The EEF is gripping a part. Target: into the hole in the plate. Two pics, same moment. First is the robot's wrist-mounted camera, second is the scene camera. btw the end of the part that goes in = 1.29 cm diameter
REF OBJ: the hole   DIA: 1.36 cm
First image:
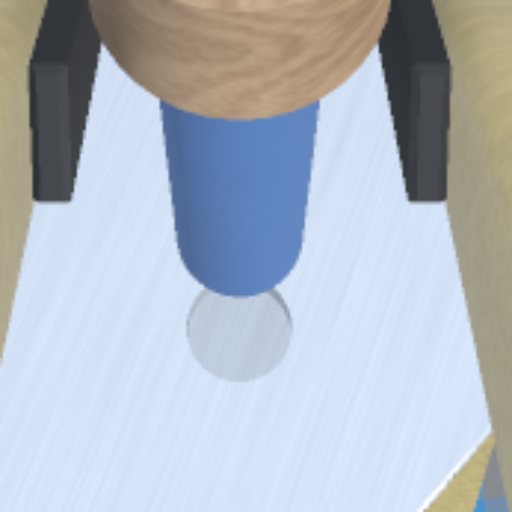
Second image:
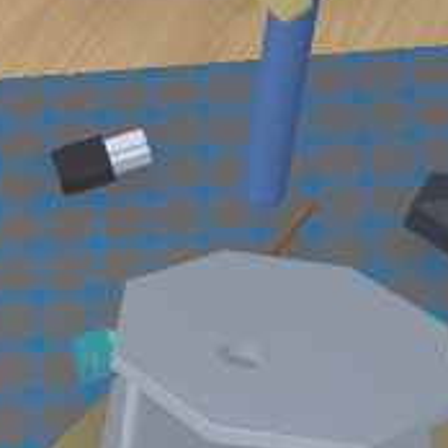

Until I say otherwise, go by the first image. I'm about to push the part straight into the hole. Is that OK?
Not yet. Shift the part 0.17 cm up in the image. Then push it straight in.
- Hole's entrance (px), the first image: (239, 327)
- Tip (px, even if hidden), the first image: (239, 235)
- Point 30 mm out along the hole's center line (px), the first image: (239, 268)
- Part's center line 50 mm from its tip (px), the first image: (239, 57)
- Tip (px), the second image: (261, 198)
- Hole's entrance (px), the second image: (241, 354)
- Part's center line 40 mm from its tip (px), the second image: (284, 63)
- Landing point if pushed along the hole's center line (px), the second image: (235, 354)
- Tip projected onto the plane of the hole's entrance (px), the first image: (239, 341)
